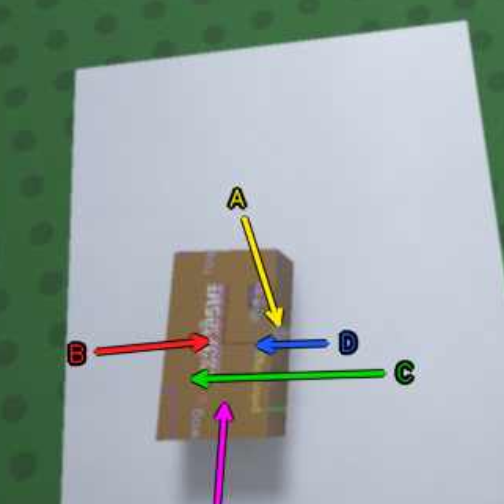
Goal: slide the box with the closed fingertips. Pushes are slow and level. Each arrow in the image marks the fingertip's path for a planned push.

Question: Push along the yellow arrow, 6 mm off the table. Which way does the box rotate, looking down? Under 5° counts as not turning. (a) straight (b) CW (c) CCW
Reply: b
